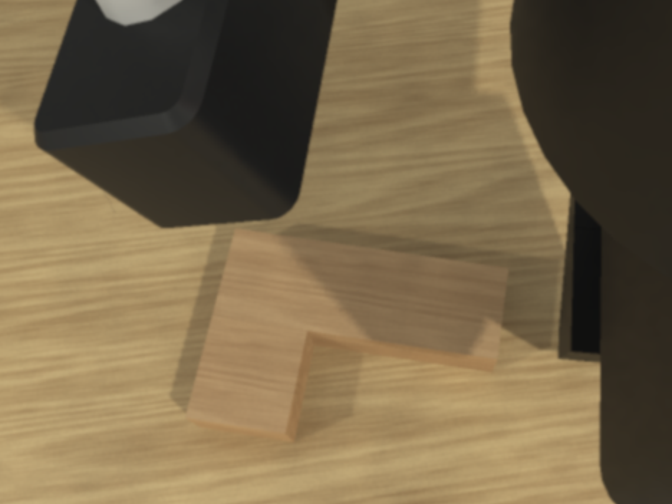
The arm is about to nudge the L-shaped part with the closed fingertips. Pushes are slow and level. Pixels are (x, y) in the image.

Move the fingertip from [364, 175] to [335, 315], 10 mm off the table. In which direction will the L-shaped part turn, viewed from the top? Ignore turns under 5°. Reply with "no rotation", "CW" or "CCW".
no rotation
